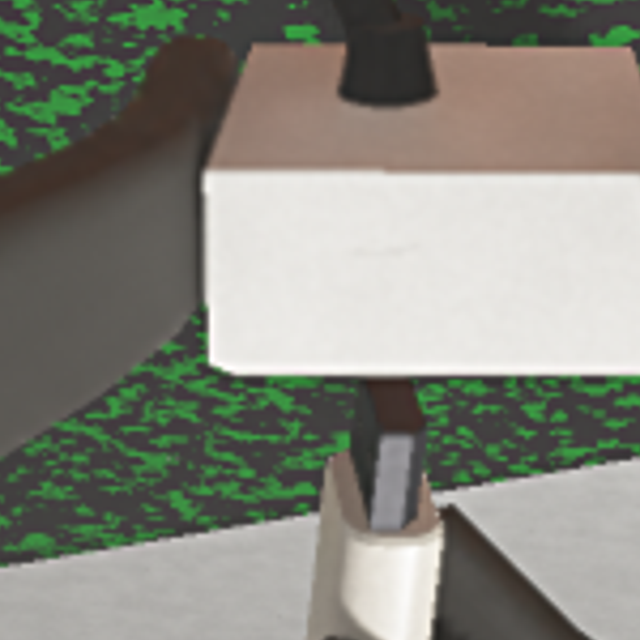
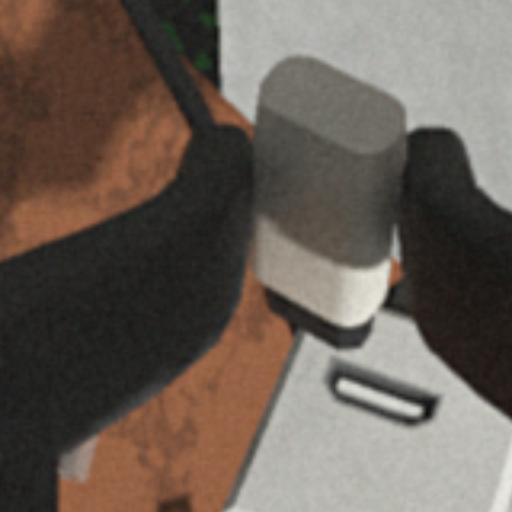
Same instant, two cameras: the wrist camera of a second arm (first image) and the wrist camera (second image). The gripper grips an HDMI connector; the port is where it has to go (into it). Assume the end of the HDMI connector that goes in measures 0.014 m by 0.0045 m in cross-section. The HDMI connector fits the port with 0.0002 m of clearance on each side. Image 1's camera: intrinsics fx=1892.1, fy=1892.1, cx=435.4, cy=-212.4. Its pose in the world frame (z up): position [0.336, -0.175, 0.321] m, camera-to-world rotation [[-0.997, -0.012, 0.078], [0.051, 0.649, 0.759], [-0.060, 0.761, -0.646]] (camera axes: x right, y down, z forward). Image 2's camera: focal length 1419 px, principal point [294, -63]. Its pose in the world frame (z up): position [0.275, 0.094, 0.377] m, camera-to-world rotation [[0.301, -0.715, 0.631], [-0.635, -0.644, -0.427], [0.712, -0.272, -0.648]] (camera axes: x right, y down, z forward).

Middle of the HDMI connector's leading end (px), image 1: [394, 397]
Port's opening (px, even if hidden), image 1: [388, 277]
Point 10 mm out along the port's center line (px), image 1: [389, 390]
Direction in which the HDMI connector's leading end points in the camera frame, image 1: [0.12, -0.98, -0.14]
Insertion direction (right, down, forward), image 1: [0.00, -0.99, -0.15]
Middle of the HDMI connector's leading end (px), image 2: [313, 318]
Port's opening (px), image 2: [379, 395]
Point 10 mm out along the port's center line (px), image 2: [382, 361]
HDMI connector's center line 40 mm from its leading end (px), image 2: [332, 103]
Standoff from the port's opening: 15.1 mm
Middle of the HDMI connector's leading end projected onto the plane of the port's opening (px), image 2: [313, 372]
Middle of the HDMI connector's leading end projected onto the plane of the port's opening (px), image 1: [394, 235]
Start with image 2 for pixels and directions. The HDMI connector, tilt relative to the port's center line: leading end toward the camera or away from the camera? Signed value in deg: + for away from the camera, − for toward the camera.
-6
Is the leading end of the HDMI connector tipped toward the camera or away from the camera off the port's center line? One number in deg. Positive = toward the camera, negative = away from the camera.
6
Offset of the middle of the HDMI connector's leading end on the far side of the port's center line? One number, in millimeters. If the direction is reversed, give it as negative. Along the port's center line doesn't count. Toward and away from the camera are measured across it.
2.7
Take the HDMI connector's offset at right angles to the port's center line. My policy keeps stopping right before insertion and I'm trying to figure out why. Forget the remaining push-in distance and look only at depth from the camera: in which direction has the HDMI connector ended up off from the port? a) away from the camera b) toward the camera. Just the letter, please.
a
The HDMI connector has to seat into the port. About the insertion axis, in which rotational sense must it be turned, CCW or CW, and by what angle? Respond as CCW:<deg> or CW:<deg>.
CCW:11
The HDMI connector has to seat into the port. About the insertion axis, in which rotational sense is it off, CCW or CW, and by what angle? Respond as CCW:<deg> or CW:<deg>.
CW:11
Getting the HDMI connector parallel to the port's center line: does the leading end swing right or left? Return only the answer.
Right
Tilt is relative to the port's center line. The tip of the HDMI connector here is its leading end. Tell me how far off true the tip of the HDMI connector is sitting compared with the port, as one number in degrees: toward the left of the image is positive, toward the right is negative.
3°
